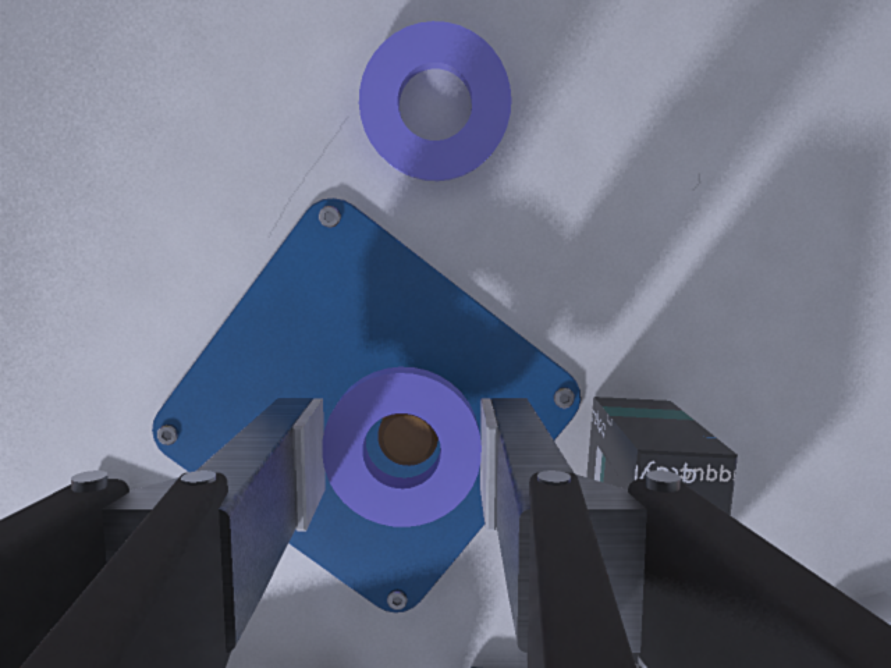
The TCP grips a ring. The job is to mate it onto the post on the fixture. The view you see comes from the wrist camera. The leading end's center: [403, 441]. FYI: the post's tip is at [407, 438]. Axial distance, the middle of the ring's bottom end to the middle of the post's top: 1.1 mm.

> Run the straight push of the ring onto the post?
Yes. It's lined up and straight, so slide it straight on.
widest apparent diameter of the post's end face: 48 px
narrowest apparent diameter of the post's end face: 46 px
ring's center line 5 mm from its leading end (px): [402, 448]
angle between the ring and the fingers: 0 degrees
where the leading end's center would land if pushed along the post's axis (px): [403, 440]
